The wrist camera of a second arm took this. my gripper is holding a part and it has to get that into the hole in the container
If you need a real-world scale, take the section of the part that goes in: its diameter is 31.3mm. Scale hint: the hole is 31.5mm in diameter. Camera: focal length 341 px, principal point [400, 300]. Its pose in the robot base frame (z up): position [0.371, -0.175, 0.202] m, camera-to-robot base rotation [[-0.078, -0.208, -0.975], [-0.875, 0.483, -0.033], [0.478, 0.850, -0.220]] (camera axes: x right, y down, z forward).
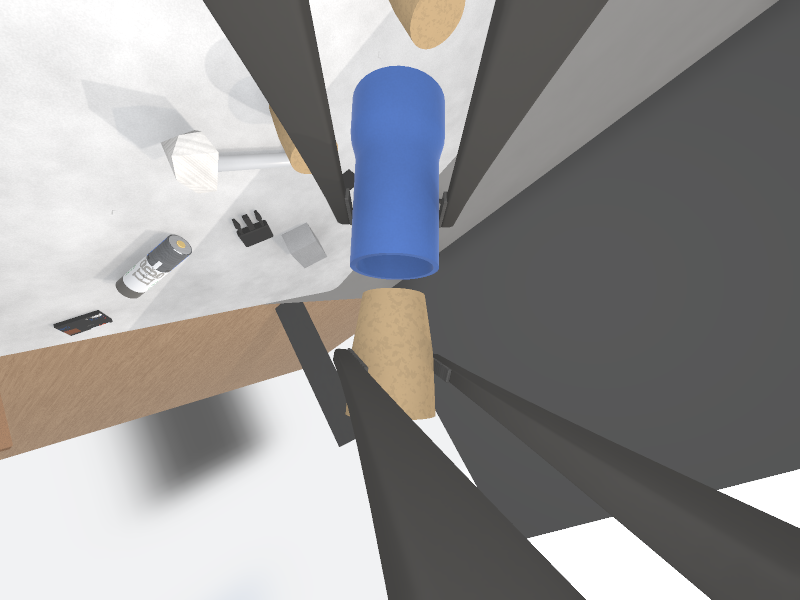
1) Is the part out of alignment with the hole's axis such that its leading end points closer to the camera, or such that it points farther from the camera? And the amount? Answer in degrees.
0°
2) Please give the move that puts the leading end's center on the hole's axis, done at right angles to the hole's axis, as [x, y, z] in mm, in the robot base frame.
[0.0, 0.0, 0.0]
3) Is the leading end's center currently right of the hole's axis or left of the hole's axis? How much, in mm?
0.0 mm
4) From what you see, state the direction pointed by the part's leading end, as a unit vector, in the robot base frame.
[0.00, -0.50, -0.87]
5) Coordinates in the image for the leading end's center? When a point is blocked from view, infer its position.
[393, 295]
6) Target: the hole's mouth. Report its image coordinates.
[394, 267]
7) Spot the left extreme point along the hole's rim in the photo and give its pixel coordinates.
[355, 266]
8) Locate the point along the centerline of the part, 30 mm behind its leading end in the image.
[391, 372]
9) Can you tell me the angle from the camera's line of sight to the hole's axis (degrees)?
73°
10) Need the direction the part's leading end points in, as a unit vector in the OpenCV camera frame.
[0.02, -0.98, 0.21]
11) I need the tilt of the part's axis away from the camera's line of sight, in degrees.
77°
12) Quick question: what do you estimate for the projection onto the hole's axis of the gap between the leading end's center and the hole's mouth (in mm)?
11.4 mm
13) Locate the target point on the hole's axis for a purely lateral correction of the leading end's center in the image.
[393, 295]
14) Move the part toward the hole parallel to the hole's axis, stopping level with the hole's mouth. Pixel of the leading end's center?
[394, 267]
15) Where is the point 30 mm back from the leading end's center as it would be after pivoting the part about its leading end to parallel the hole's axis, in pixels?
[391, 372]
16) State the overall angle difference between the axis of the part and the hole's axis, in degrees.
0°
